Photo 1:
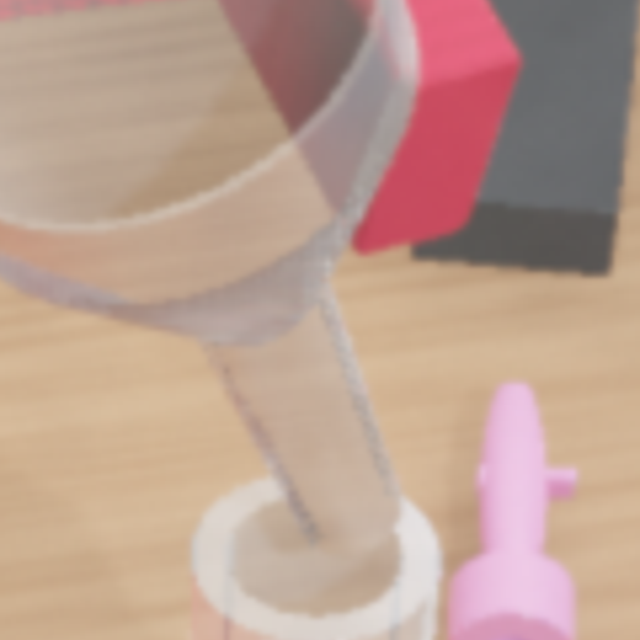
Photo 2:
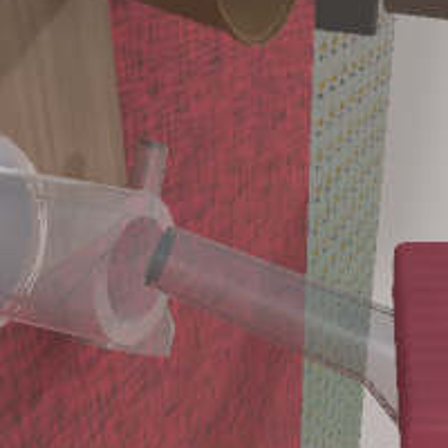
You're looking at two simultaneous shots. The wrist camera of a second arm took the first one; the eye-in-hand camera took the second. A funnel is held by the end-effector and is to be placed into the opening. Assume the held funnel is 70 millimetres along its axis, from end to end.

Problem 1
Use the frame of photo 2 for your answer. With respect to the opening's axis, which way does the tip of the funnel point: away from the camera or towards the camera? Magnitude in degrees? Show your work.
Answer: If it were straight, the funnel would be seen about 62° from end-on
It's seen about 81° from end-on
Its rear end leans 81 - 62 = 19° away from the camera, so its tip points towards the camera
So: towards, 19 degrees

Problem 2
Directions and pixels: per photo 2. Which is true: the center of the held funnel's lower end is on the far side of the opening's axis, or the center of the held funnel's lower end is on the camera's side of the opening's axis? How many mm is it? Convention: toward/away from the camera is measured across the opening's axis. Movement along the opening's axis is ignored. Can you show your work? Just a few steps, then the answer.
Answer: Photo 2: tip at (158, 256), opening at (139, 270)
Photo 1: tip at (351, 511), opening at (315, 555)
Let g be the gap along the axis, d the offset away from photo 2's camera, and s the offset downward in photo 2
s ≈ -2.7 mm
In photo 2 it looks 2.4 mm out along the axis: 0.88 g + 0.48 d + 0.01 s = 2.4
In photo 1 it looks 4.4 mm out along the axis: 0.72 g - 0.67 d + 0.18 s = 4.4
Solving: g = 4.2 mm, d = -2.7 mm
So: camera's side, 2.7 mm

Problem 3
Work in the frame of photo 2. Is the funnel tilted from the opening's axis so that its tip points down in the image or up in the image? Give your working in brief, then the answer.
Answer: Tip at (158, 256)
30 mm back along its center line: (340, 330)
If it were straight, that would be at (347, 292)
The difference has a component of 39.3 px down in the image
At about 6.66 px/mm, that's 39.3 / 6.66 = 5.9 mm
Its rear end leans asin(5.9 / 30) = 11° that way, so its tip points up in the image
So: up
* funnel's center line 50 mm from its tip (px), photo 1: (208, 189)
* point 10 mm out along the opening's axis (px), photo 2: (197, 282)
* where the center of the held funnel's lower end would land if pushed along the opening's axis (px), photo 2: (133, 251)
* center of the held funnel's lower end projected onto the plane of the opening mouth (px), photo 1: (349, 543)

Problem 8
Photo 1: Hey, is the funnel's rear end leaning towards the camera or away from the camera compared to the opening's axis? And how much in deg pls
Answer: towards, 15 degrees
